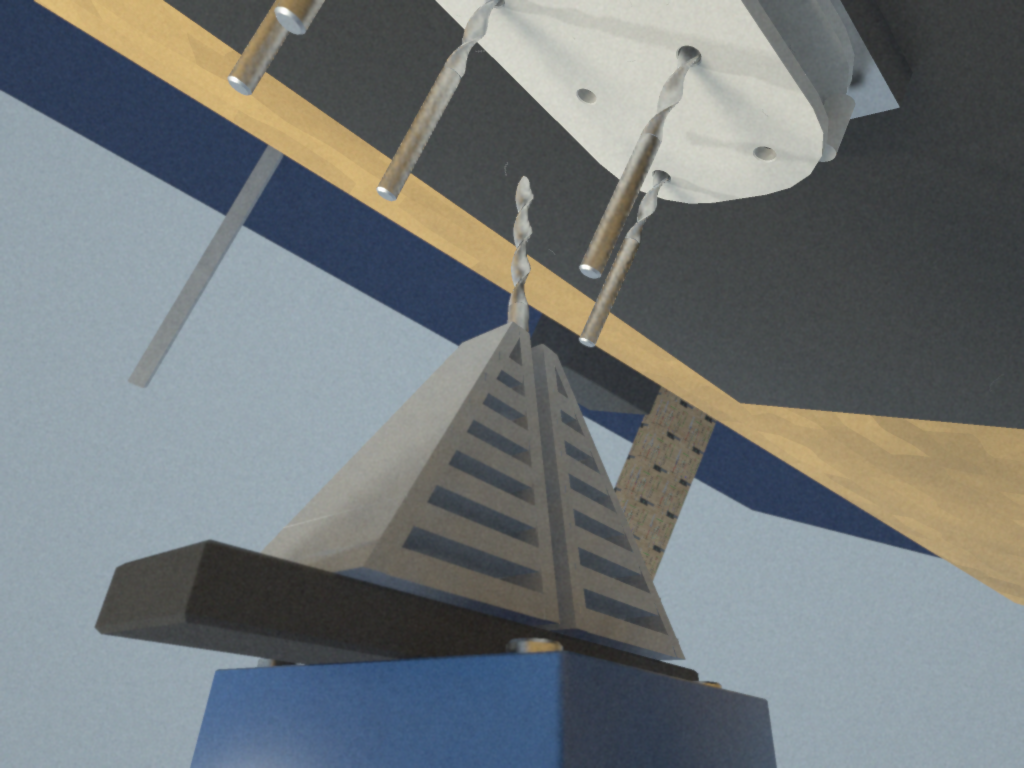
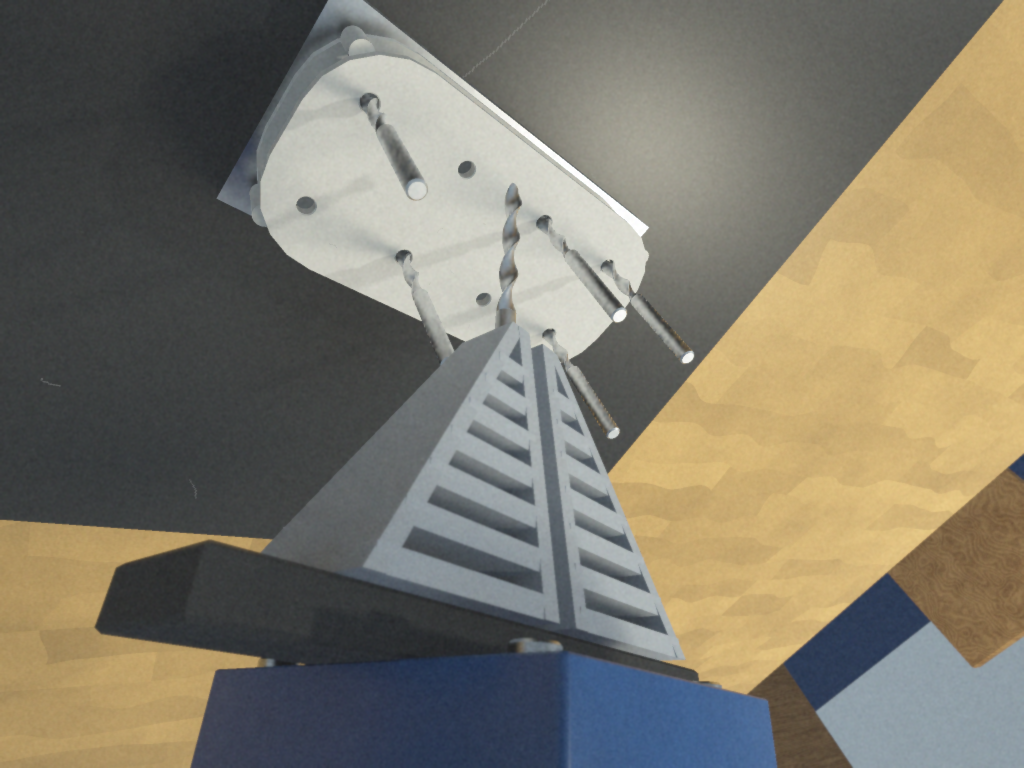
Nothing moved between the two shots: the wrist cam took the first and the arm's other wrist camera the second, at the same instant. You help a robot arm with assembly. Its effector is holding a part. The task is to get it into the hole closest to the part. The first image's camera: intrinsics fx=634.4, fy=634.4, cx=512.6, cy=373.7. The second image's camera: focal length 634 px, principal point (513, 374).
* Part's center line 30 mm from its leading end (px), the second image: (506, 316)
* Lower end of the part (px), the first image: (525, 183)

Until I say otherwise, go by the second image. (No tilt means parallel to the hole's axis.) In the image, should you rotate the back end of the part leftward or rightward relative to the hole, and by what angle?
Rightward, 21°

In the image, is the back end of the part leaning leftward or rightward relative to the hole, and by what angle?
Leftward, 21°
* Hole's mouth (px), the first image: (586, 97)
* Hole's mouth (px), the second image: (466, 169)
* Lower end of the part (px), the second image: (514, 189)
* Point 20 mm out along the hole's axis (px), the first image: (543, 184)
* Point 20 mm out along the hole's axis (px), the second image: (495, 210)

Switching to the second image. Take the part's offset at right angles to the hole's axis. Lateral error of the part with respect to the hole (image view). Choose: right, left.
Right
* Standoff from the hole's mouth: 19 mm

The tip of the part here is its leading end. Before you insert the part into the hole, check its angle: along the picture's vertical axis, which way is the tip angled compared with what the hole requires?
Up

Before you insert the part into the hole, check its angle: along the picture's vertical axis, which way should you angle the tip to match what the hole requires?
Down
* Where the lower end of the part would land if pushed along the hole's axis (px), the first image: (566, 101)
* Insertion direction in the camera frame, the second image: [-0.33, -0.62, 0.71]
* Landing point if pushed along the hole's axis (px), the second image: (484, 151)

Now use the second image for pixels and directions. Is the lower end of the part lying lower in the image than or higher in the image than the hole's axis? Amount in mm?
Higher, 3 mm

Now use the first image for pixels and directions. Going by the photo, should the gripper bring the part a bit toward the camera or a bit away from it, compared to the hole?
A bit toward the camera, 4 mm.

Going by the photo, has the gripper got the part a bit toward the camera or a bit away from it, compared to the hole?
A bit away from the camera, 4 mm.

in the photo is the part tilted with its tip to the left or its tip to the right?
left

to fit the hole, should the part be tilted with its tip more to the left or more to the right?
right
